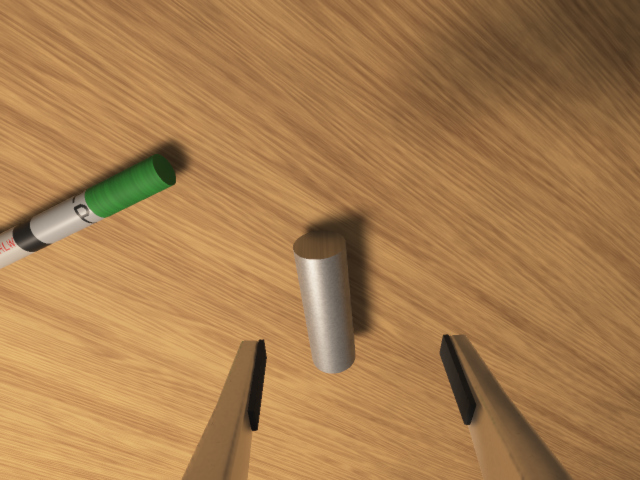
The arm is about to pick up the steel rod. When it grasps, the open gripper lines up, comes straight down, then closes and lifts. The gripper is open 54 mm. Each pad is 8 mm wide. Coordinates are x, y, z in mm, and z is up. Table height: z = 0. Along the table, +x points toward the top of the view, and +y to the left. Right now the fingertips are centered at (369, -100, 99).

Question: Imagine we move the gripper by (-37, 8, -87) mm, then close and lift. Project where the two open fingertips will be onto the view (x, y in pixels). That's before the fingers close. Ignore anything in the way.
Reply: (273, 272) and (371, 269)

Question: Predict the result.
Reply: It's held firmly, and lifts cleanly.
